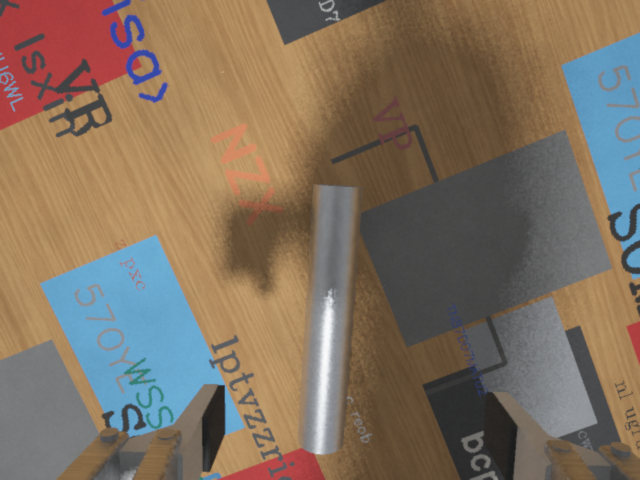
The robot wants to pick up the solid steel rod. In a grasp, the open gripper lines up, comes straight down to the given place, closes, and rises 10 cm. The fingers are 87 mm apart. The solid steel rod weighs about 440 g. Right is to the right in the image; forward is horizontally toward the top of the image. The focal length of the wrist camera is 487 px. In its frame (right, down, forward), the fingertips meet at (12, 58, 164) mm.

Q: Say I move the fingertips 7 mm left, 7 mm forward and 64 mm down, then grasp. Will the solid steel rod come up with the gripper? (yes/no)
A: no

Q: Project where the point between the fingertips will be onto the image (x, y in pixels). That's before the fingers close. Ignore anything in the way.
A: (332, 331)

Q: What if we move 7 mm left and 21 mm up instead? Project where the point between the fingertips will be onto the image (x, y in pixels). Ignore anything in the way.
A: (334, 447)

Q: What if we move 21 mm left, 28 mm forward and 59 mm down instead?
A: (302, 289)
